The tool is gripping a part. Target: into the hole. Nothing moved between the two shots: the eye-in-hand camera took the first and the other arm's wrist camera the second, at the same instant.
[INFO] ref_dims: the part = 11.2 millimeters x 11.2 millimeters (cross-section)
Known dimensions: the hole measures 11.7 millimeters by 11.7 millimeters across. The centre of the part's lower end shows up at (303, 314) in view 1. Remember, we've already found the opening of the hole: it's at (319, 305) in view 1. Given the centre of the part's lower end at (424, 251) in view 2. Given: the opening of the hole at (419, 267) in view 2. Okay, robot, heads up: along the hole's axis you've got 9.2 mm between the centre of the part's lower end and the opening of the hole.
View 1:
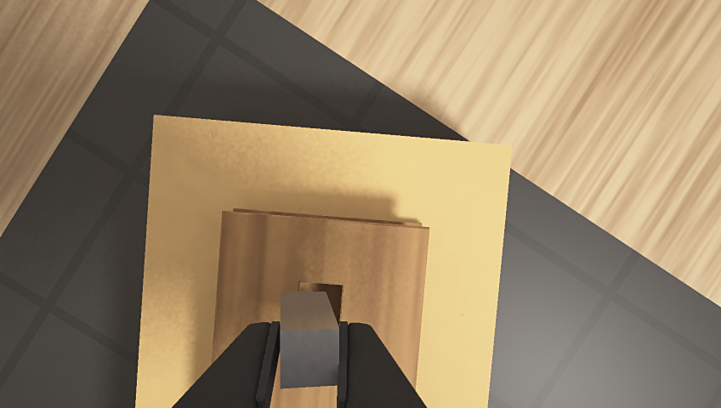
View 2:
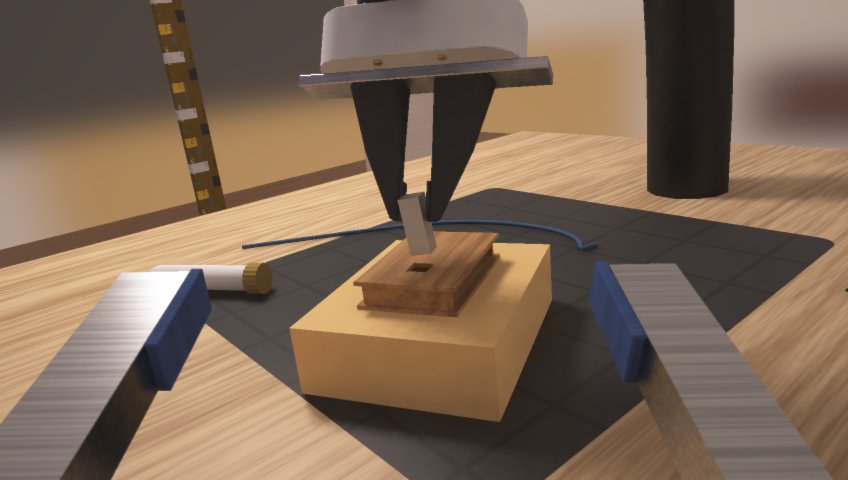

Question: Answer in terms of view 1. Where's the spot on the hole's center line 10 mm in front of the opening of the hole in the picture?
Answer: (317, 315)

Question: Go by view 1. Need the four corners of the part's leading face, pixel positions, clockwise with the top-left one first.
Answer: (280, 292), (325, 291), (325, 335), (280, 336)

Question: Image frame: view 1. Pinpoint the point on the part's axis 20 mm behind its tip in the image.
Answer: (307, 340)

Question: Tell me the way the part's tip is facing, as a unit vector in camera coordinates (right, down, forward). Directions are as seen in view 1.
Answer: [-0.15, -0.06, 0.99]

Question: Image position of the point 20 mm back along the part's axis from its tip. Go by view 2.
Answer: (415, 215)

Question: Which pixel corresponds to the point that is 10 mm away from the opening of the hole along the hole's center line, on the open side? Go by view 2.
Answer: (417, 249)

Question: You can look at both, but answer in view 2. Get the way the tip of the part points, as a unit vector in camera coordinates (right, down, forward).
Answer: [0.22, 0.94, 0.27]

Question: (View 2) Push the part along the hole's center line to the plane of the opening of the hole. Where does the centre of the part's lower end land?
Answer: (425, 267)

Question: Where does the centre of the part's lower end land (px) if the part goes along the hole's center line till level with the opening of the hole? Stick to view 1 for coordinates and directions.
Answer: (306, 305)

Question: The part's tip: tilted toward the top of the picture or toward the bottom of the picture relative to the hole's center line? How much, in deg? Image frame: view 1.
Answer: 1 degree up

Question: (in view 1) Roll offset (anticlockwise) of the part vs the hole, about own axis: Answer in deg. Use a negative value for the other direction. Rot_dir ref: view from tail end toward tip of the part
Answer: 4
